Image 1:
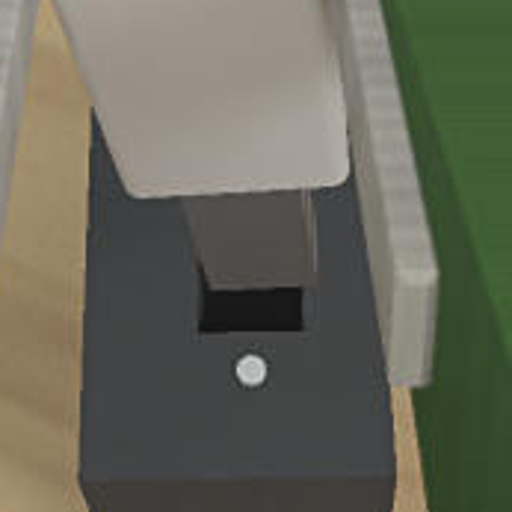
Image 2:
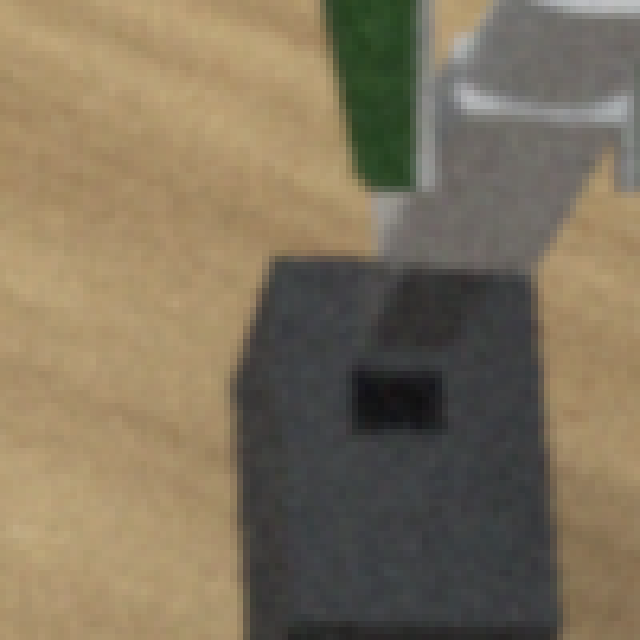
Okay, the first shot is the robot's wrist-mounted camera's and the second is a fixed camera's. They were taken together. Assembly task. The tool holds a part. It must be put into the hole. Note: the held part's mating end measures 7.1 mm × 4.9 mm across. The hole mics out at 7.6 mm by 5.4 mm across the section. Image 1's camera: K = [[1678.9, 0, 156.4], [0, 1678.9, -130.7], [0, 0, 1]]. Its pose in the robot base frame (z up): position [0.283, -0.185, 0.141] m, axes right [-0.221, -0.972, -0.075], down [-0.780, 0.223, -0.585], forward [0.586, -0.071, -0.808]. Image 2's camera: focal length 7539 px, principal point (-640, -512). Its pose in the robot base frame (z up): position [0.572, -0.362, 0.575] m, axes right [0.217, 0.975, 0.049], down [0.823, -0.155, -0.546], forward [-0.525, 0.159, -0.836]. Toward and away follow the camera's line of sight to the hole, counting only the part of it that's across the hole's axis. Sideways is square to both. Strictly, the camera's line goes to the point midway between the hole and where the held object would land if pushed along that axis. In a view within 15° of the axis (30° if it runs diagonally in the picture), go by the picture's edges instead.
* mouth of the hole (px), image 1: (249, 294)
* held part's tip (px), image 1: (264, 255)
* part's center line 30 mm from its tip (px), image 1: (204, 23)
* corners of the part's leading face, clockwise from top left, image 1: (211, 224), (315, 218), (319, 287), (212, 292)
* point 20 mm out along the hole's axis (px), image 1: (240, 174)
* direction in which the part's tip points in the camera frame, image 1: [0.16, 0.59, 0.79]
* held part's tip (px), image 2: (403, 324)
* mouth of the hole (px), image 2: (398, 401)
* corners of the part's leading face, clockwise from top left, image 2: (358, 293), (444, 300), (448, 354), (361, 348)
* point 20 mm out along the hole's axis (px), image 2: (439, 289)
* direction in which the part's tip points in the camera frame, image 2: [-0.13, 0.53, 0.84]
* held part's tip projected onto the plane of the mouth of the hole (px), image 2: (381, 384)
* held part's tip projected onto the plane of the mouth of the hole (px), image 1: (267, 314)
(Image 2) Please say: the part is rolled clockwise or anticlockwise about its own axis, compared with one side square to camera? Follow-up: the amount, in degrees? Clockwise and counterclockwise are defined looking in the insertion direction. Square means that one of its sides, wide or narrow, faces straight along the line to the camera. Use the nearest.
anticlockwise, 29°
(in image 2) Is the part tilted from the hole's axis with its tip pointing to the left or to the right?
left
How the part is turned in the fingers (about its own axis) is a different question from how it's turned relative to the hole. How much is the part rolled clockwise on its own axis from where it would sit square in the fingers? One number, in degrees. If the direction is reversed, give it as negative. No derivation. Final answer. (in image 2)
0
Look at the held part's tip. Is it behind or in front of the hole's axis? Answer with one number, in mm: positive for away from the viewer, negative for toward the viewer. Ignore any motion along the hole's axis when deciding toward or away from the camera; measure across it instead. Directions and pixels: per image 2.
1
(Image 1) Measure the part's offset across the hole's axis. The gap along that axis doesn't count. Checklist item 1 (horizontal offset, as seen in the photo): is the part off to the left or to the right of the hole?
Right
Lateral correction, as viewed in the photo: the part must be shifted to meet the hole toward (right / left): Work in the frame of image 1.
Left
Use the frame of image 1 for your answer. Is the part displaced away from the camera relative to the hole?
No
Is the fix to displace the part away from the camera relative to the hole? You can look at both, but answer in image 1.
Yes
